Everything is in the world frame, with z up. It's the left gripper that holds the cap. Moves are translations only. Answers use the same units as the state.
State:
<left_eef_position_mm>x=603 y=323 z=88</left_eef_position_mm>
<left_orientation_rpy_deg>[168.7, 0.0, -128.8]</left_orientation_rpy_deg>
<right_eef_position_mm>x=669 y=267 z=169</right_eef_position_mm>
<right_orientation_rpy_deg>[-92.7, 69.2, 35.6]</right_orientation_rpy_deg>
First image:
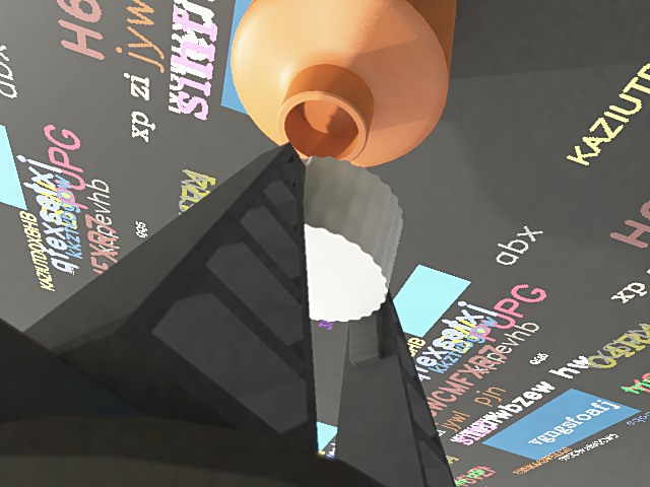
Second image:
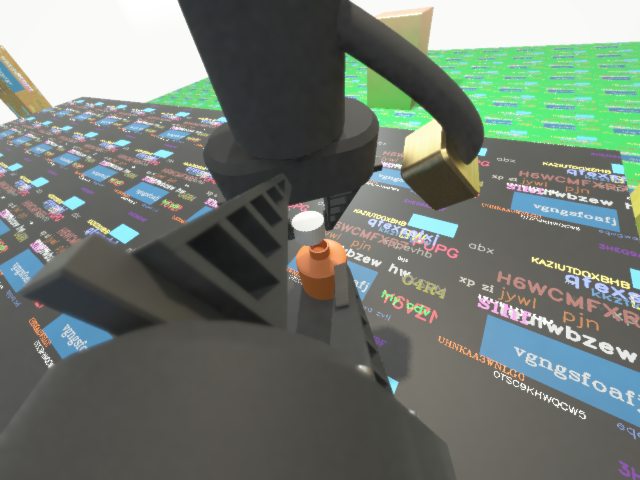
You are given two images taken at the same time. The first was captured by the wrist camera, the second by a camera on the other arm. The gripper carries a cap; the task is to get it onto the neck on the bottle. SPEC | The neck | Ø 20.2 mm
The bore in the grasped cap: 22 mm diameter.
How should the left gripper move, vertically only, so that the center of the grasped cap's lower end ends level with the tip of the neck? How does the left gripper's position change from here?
x=0 y=0 z=-19
